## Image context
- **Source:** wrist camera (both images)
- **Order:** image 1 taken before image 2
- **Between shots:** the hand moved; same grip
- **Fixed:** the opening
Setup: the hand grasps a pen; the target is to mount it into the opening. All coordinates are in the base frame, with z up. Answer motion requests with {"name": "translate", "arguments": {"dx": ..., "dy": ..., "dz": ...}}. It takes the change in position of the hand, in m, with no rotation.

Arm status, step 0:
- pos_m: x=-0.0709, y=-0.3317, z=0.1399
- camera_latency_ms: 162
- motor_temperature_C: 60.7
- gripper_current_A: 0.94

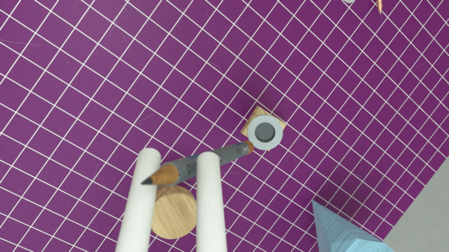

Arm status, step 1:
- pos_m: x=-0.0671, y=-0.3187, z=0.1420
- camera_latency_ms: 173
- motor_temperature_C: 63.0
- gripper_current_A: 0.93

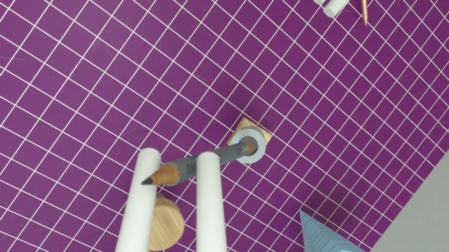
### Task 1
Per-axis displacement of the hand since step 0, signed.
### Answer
x=0.0038, y=0.0130, z=0.0021
